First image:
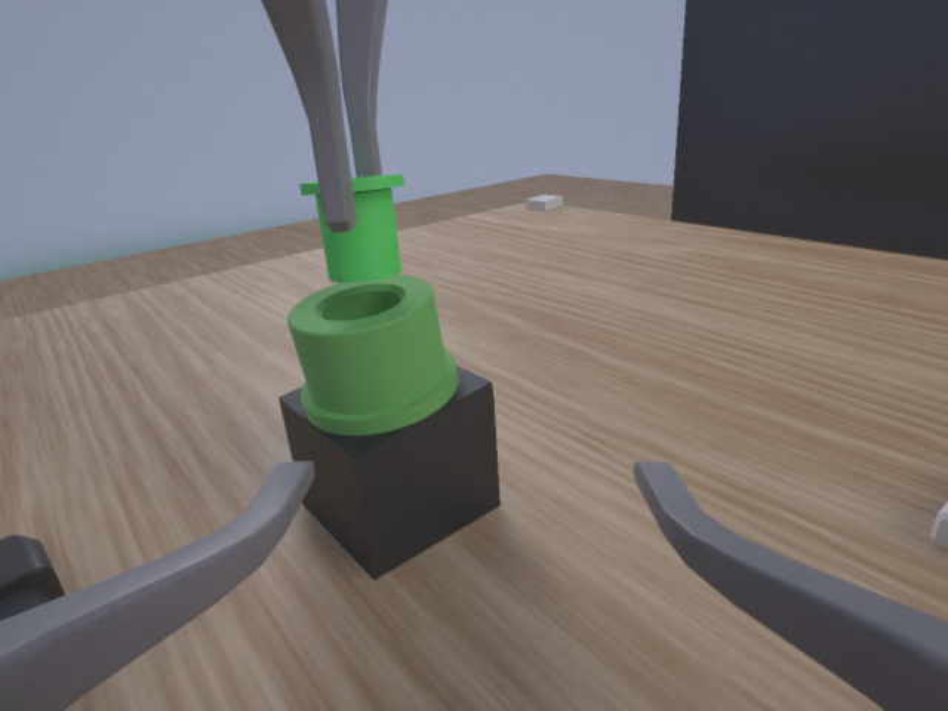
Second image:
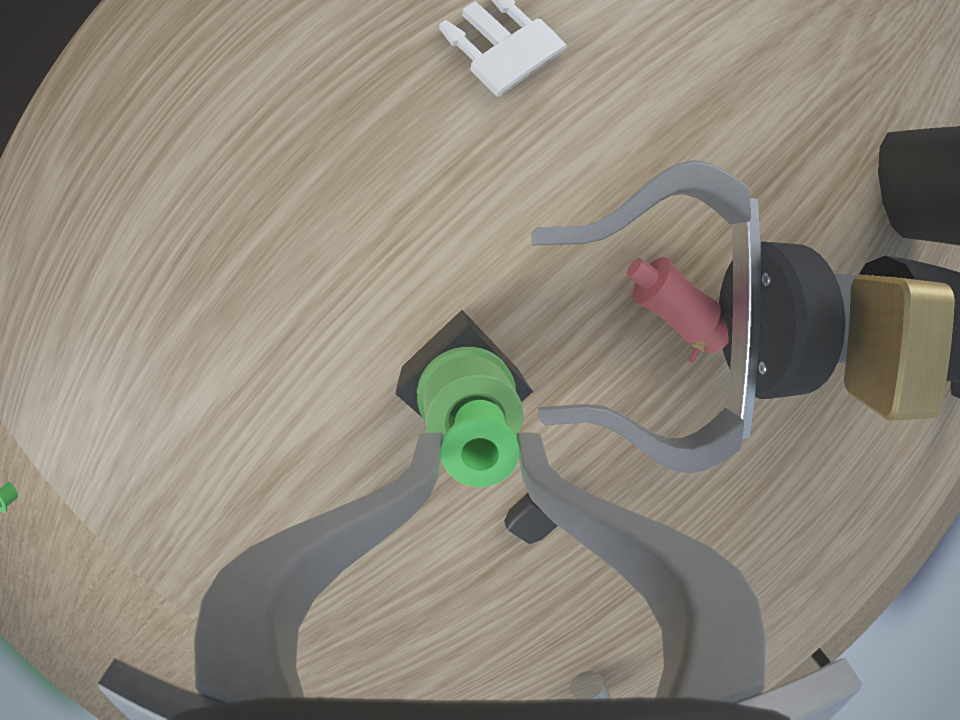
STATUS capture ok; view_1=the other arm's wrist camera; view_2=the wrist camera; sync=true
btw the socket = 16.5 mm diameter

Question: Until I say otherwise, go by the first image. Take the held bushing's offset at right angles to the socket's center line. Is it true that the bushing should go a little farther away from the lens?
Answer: Yes
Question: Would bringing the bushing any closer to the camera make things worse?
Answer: Yes
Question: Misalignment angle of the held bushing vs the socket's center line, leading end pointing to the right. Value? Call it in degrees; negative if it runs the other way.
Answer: -5
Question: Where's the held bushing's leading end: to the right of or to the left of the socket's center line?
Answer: Right
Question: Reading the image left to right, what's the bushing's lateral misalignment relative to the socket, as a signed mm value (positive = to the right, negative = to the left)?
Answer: +2.2 mm
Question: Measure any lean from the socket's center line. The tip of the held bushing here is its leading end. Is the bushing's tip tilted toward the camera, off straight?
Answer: Yes.
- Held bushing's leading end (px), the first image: (365, 275)
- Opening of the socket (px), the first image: (360, 301)
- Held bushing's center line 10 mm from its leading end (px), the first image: (358, 224)
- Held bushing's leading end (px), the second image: (479, 423)
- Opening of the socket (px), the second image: (475, 421)
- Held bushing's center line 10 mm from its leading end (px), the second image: (479, 438)
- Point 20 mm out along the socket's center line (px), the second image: (487, 456)
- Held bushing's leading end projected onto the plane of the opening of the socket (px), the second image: (476, 414)
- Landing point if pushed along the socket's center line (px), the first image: (371, 300)
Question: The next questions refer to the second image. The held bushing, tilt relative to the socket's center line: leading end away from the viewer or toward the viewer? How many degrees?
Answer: 5 degrees away
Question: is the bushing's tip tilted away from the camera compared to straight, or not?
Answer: yes
